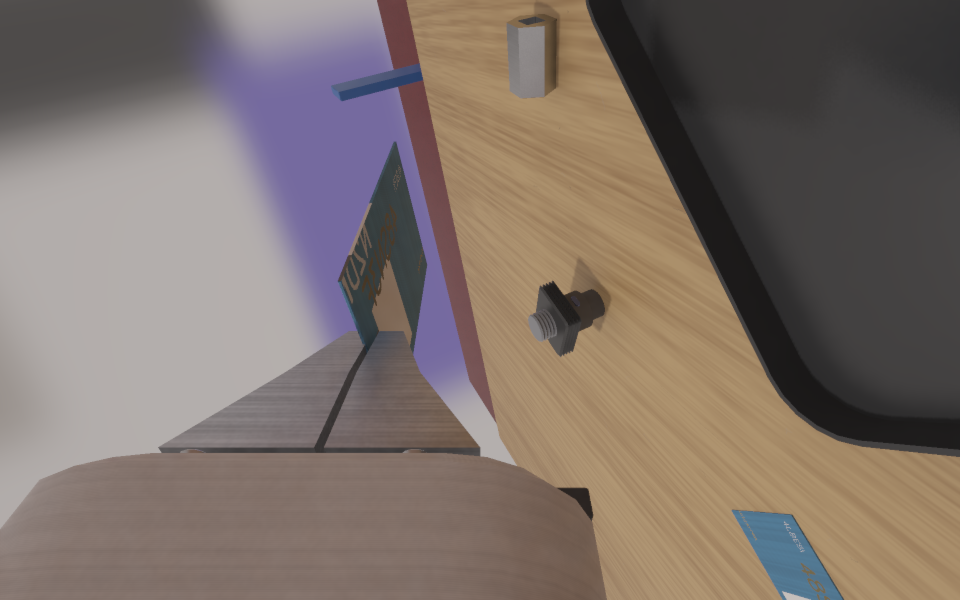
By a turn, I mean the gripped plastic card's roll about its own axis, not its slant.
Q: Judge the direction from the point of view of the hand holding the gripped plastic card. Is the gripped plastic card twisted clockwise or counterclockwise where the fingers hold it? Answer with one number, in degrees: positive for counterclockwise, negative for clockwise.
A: 8
